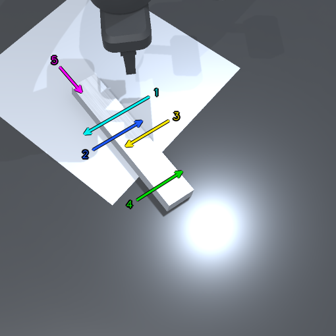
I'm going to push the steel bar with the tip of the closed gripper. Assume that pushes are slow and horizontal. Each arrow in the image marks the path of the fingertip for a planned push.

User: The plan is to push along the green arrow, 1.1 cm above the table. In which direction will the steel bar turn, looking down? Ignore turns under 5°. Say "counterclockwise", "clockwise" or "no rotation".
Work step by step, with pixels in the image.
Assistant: The push goes from [137, 199] to [181, 171].
In the image, it goes mostly right.
The center of mass is at [129, 138].
The push's line passes below the center of mass.
Pushing right, below the center of mass, turns it counterclockwise.
Answer: counterclockwise
